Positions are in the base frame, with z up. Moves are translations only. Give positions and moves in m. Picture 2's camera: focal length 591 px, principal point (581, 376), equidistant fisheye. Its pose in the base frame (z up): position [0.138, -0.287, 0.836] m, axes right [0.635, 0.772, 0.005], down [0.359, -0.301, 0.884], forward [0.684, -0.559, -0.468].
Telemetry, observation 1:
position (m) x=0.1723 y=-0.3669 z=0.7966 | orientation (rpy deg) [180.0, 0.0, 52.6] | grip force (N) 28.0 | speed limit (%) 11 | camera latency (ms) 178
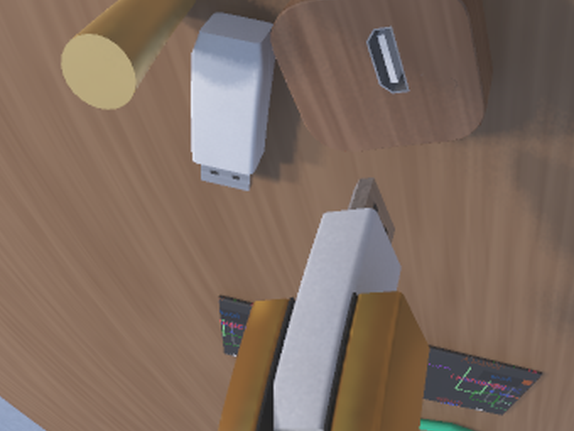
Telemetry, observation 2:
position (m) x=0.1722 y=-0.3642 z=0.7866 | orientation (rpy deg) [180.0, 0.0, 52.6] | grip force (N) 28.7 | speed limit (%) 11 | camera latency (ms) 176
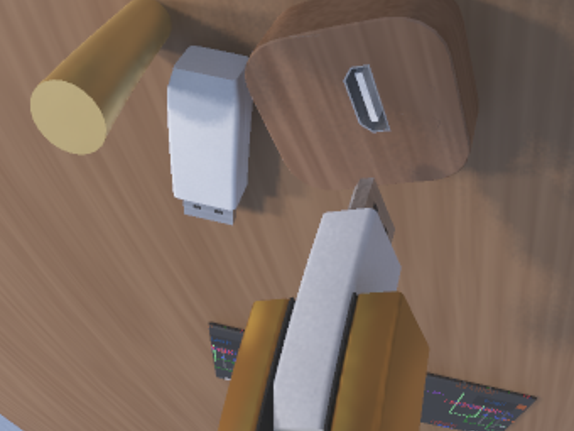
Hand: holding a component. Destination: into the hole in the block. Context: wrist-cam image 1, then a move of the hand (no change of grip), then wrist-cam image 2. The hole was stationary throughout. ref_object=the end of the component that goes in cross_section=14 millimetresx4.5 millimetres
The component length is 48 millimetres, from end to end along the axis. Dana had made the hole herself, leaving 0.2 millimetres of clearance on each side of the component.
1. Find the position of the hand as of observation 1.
x=0.1723 y=-0.3669 z=0.7966

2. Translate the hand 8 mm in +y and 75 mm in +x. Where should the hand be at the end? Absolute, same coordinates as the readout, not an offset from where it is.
x=0.2472 y=-0.3562 z=0.7866
